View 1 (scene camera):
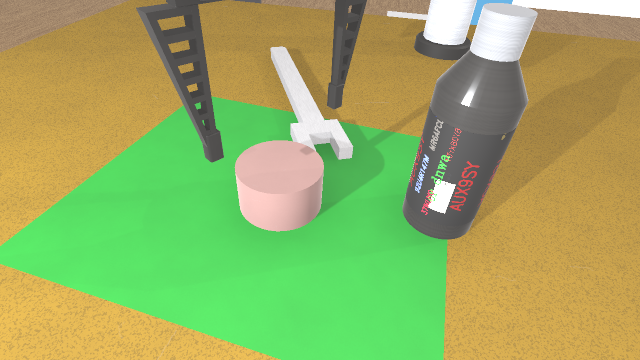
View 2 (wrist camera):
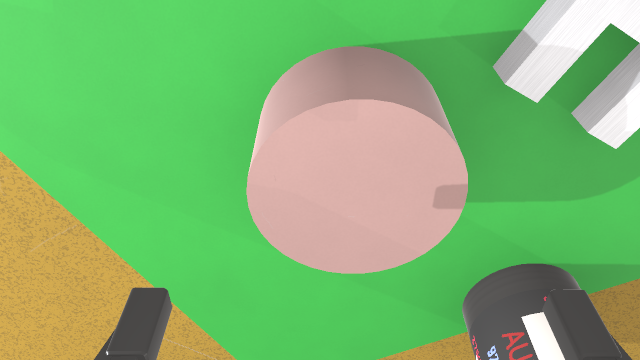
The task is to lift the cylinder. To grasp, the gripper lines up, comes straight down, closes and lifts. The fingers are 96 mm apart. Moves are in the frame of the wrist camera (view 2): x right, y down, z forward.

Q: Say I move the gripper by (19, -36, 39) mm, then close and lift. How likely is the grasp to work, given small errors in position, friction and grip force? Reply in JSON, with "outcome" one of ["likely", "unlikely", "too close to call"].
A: {"outcome": "unlikely"}

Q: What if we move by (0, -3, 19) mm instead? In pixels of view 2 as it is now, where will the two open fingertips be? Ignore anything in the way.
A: (190, 273) and (515, 275)

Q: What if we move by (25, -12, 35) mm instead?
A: (278, 233) and (569, 235)

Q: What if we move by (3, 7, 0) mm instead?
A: (182, 326) and (557, 328)

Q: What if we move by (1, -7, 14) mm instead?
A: (189, 261) and (526, 262)

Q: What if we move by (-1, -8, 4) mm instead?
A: (173, 262) and (535, 263)

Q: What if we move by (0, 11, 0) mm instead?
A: (168, 338) and (543, 340)
